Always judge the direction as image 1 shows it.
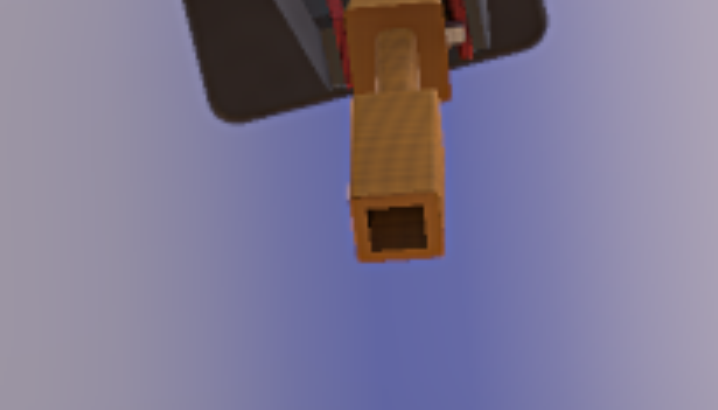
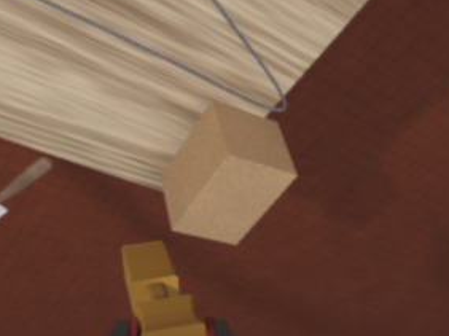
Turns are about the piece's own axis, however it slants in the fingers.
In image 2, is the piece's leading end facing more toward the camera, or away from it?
away
